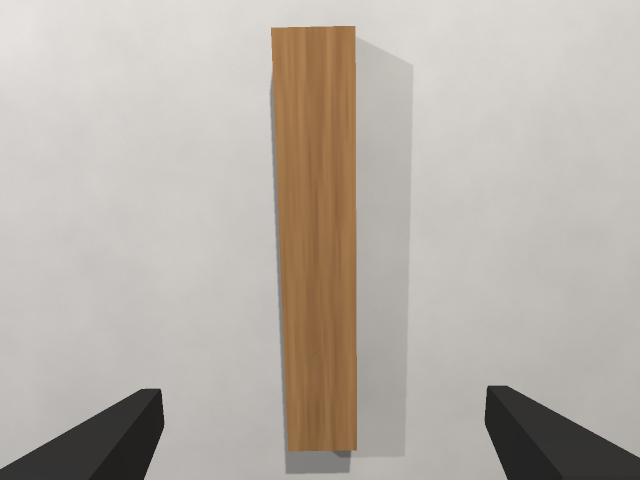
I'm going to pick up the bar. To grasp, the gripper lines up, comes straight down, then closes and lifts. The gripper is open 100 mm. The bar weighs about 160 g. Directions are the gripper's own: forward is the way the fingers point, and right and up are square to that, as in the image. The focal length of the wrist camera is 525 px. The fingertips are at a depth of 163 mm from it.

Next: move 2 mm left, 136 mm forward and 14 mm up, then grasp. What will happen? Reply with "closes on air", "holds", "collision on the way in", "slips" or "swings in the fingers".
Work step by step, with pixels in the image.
Open fingertips: [228, 248] and [408, 246]
Their height above the table: 9 mm
Way in: clear.
The fingers overlap it by 21 mm from their tips.
Width at the pads: 39 mm
Once gripped, the pads press on it head-on.
Weight: about 160 g
Center of mass: [318, 252], 2 mm horizontally from the middle of where it's gripped
The pads can hold that.
Answer: holds

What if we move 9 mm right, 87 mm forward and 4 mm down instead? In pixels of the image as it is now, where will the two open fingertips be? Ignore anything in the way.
[235, 312] and [447, 310]

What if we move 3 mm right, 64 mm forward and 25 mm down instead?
[217, 376] and [444, 374]

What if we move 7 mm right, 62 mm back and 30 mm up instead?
[87, 445] and [637, 441]

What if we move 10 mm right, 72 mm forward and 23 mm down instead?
[235, 363] and [456, 361]

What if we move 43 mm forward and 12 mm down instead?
[197, 372] and [450, 370]

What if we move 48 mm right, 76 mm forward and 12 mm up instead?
[318, 287] and [543, 285]
